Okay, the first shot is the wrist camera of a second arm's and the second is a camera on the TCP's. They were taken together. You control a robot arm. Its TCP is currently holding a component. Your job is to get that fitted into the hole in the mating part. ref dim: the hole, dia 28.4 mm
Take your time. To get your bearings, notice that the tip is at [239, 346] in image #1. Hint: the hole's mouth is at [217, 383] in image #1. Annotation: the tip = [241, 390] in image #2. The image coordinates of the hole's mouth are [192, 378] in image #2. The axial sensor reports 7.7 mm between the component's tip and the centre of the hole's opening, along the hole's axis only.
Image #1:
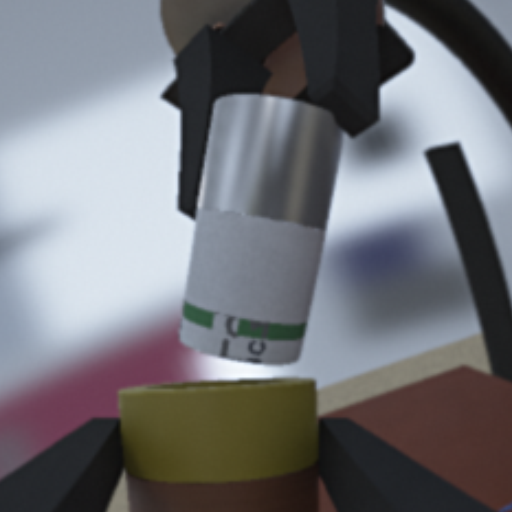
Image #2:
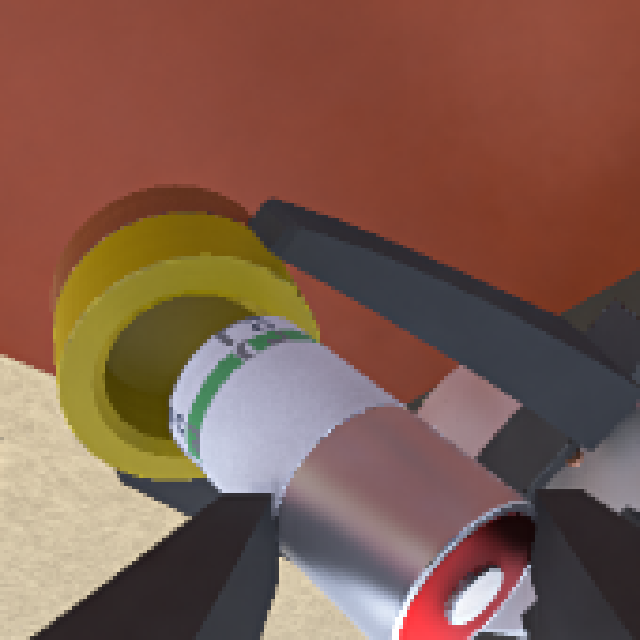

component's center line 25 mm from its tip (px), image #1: [260, 229]
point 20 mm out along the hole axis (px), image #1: [211, 293]
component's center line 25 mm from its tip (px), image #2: [343, 478]
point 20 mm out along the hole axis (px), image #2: [217, 455]
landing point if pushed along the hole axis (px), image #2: [231, 364]
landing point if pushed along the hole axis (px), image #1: [241, 382]
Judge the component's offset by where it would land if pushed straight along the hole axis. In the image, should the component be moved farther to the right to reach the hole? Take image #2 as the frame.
No
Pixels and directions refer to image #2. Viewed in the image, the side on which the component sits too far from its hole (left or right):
Right
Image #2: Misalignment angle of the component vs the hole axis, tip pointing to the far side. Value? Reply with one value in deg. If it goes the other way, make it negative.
-5.5
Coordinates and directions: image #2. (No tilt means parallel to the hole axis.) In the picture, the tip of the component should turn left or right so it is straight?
right
